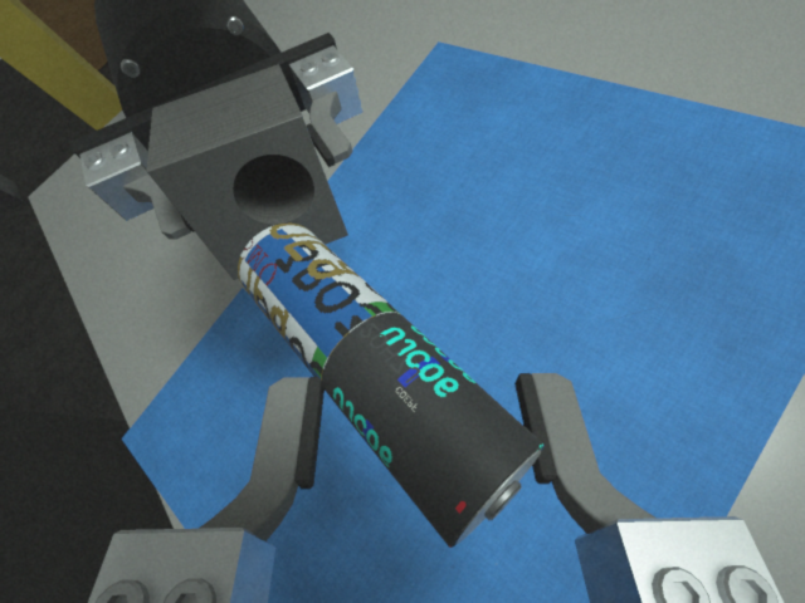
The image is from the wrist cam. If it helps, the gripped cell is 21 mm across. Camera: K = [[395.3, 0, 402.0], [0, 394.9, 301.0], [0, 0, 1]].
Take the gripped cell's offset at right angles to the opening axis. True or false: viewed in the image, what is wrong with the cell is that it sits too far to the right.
False
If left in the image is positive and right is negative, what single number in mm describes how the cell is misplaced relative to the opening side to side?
+3.5 mm
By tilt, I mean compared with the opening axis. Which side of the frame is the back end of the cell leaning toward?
Right
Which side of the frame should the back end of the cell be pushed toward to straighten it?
Left
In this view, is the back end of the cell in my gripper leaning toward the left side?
No
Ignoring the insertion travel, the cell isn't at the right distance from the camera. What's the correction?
Bring it closer to the camera.
